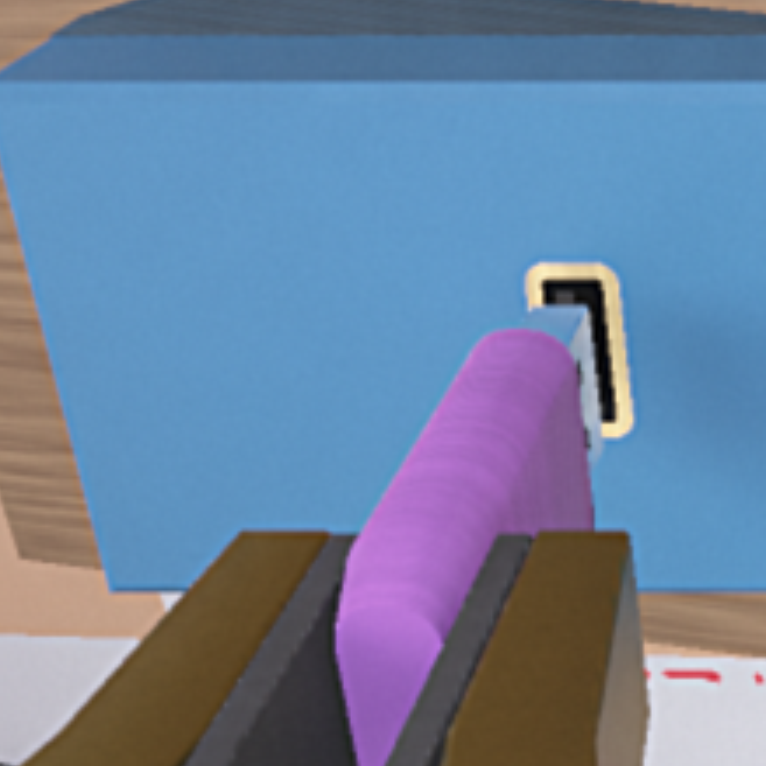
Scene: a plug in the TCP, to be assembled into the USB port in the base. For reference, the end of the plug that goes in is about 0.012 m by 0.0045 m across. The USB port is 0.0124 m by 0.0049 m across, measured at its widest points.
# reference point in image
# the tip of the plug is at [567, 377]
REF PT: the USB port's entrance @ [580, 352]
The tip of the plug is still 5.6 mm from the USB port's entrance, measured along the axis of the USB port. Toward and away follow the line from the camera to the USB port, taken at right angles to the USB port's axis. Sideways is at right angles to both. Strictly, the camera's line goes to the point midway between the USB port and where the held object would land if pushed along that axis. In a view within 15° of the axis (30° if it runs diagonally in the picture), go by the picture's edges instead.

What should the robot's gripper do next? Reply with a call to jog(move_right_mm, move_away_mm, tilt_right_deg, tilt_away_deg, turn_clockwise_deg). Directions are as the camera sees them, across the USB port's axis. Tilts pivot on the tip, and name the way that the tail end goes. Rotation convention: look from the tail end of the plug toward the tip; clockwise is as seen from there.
jog(0.0, 0.2, 0, 0, 0)
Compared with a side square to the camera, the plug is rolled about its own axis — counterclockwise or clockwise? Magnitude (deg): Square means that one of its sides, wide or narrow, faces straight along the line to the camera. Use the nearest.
30 degrees counterclockwise
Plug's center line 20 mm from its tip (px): [511, 491]
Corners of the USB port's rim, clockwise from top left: [539, 278], [602, 278], [618, 423], [558, 423]
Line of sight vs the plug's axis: 26 degrees
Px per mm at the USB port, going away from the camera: 11.3
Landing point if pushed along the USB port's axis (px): [581, 350]
